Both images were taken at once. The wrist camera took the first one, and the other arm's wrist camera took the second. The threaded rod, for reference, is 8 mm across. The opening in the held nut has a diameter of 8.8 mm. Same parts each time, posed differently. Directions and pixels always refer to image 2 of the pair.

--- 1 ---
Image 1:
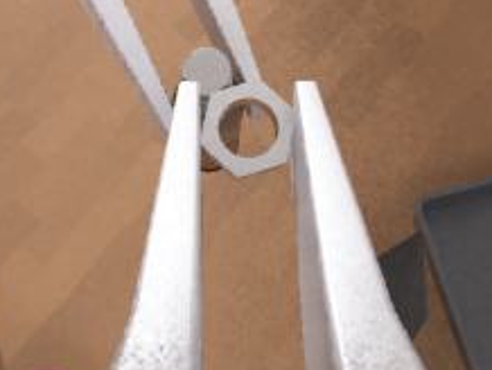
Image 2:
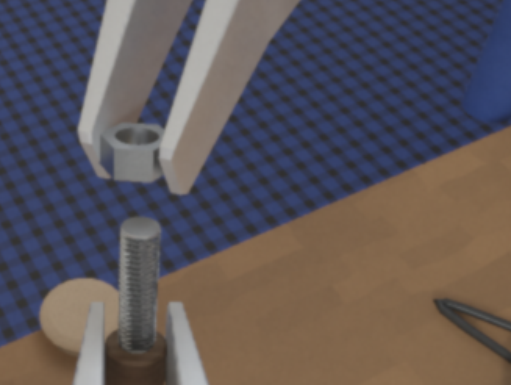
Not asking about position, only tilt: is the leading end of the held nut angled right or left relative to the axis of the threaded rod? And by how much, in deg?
0.0°

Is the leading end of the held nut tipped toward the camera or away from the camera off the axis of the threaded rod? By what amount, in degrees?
2.0° toward
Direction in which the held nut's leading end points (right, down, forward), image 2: [-0.01, 0.85, 0.53]

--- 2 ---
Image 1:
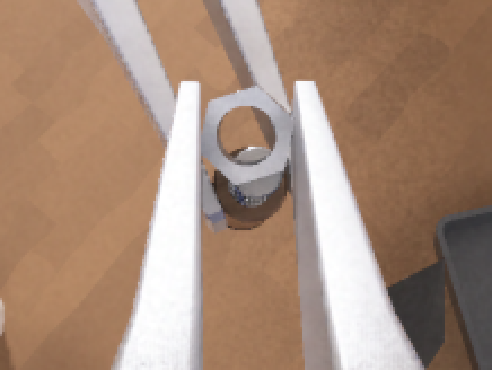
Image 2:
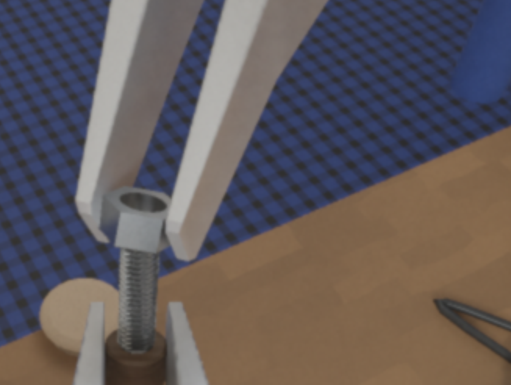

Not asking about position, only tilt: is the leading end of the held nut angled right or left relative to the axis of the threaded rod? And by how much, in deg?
8.3° left

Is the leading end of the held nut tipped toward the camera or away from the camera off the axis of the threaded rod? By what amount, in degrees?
7.8° toward
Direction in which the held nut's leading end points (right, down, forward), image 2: [-0.16, 0.88, 0.44]

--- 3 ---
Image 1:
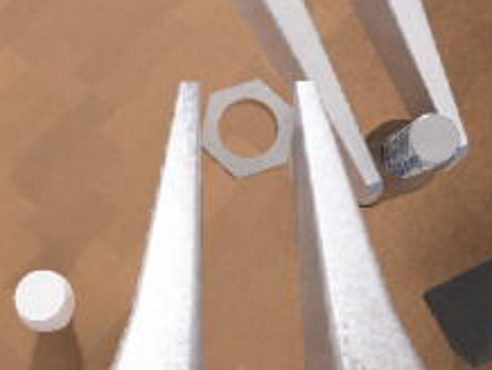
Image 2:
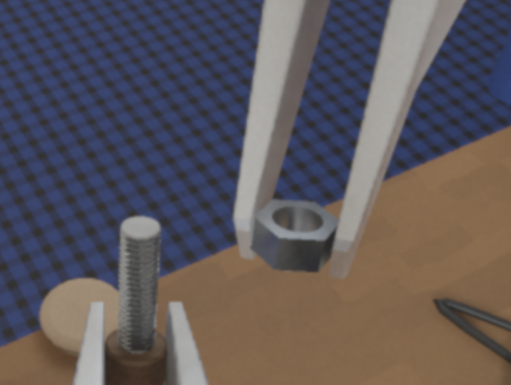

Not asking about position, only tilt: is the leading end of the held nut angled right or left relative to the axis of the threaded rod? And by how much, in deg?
0.0°

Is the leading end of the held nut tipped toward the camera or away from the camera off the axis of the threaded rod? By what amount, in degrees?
0.0°
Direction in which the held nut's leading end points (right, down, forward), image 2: [-0.01, 0.83, 0.56]

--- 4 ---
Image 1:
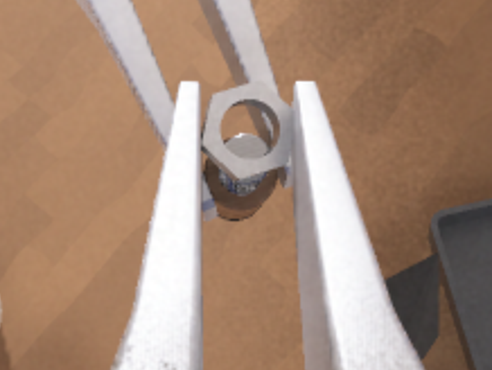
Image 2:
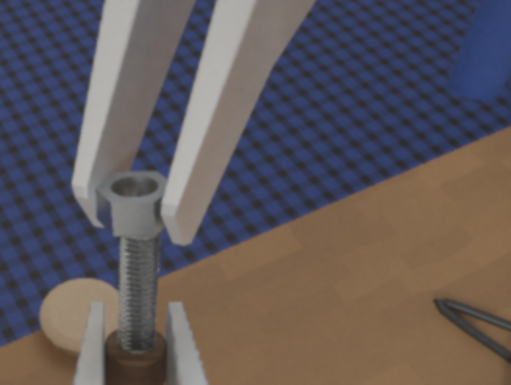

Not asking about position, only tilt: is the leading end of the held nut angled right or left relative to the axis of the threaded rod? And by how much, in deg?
4.4° right

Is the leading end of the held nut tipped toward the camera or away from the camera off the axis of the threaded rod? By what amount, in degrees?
2.9° toward
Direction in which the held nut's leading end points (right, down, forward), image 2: [0.07, 0.86, 0.51]

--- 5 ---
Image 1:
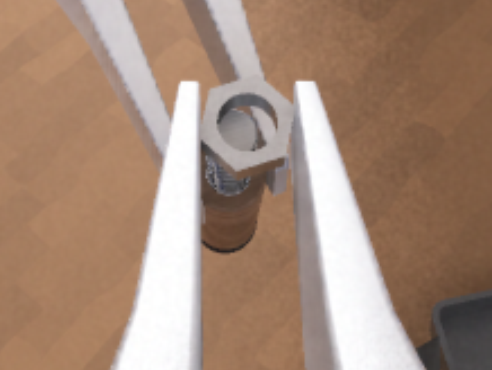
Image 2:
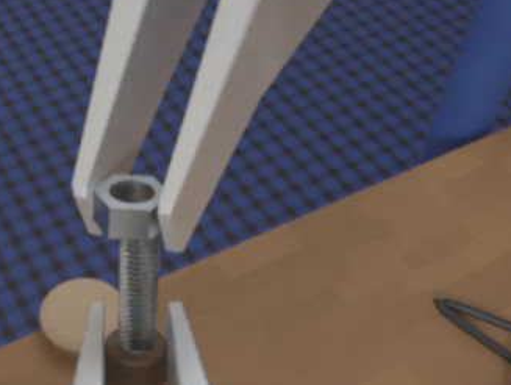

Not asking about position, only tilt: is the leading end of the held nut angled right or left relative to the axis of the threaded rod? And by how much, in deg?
1.3° left

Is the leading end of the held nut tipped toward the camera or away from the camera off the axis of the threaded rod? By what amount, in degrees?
0.4° away
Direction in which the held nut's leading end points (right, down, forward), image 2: [-0.03, 0.82, 0.56]
